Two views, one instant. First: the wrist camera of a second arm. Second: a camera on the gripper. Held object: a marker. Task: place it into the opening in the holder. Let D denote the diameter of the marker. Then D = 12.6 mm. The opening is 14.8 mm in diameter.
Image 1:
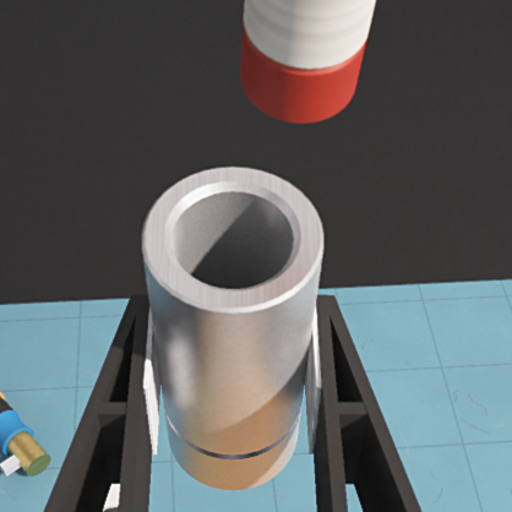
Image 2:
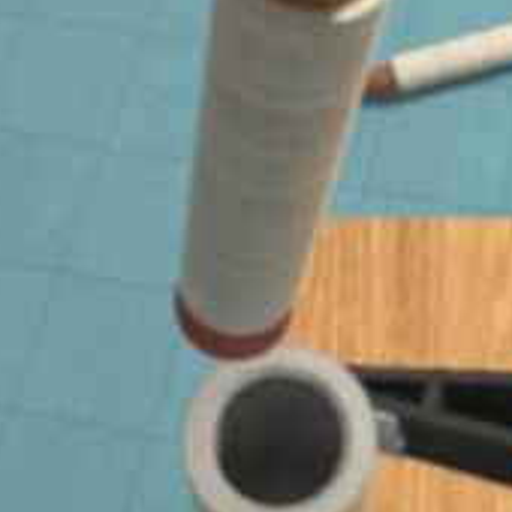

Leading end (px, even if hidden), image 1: (297, 82)
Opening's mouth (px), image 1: (232, 234)
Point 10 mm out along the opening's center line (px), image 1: (232, 180)
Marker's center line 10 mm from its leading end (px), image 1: (306, 16)
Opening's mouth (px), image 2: (278, 437)
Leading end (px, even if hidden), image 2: (233, 306)
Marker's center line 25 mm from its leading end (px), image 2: (253, 215)
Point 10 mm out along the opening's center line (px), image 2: (277, 412)
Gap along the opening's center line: 17.9 mm
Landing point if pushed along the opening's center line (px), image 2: (239, 359)
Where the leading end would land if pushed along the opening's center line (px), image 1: (289, 188)

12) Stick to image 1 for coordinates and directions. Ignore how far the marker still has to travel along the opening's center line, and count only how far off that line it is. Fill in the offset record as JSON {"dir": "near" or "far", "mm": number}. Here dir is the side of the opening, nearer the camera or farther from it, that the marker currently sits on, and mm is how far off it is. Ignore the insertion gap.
{"dir": "far", "mm": 7.5}

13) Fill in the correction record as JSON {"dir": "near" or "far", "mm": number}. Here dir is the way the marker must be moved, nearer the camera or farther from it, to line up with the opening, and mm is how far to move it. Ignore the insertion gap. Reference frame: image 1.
{"dir": "near", "mm": 7.5}

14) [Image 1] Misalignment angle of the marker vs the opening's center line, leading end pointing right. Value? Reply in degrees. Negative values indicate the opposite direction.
-2

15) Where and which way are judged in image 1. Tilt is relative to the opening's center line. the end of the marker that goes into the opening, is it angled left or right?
left

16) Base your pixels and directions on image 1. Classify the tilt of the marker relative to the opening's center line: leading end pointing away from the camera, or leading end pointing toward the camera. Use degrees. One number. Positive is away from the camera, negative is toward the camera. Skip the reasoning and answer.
6

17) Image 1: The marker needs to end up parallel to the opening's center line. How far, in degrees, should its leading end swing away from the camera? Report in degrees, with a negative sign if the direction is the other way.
-6

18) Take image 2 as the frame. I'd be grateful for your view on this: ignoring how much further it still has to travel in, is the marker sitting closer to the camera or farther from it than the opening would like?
farther

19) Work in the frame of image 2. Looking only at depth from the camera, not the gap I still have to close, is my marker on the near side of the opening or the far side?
It's on the far side.

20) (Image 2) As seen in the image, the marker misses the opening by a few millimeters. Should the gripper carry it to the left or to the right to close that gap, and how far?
To the right, 3.6 mm

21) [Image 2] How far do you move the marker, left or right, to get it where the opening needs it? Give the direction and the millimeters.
3.6 mm right
